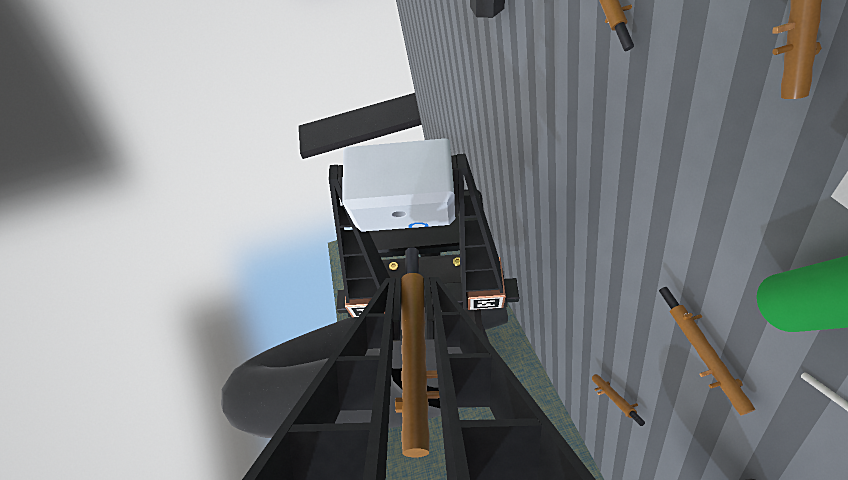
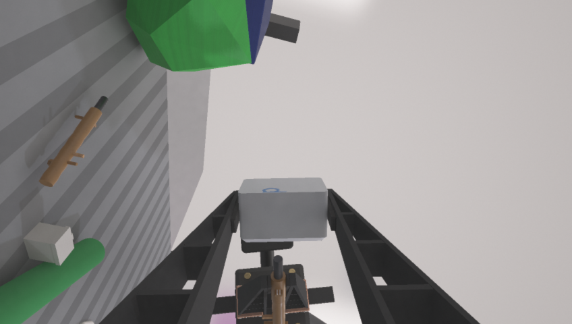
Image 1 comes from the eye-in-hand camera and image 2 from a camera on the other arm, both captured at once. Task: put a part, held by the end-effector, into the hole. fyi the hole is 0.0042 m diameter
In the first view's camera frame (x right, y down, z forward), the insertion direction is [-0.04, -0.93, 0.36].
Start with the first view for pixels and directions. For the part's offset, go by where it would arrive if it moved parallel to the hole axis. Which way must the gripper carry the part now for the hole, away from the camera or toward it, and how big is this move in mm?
Toward the camera, 3 mm.
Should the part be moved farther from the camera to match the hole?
No
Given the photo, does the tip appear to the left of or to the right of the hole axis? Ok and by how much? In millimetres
right, 3 mm
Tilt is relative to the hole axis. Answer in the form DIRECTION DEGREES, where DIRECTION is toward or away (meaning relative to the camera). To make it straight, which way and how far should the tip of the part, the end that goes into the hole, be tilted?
toward 21
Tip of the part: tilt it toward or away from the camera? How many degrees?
Toward, 21°
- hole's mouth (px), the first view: (399,214)
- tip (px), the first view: (411,251)
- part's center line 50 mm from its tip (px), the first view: (415,419)
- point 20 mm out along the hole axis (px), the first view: (401,279)
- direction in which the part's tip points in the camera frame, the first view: [-0.03, -0.75, 0.67]
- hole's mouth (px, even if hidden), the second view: (284,230)
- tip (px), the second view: (277,258)
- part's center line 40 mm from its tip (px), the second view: (278,317)
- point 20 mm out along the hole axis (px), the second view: (285,274)
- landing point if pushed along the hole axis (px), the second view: (277,233)
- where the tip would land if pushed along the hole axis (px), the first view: (410,218)
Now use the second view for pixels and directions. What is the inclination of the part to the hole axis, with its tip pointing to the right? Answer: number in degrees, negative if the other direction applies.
1
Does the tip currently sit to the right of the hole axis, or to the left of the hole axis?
left
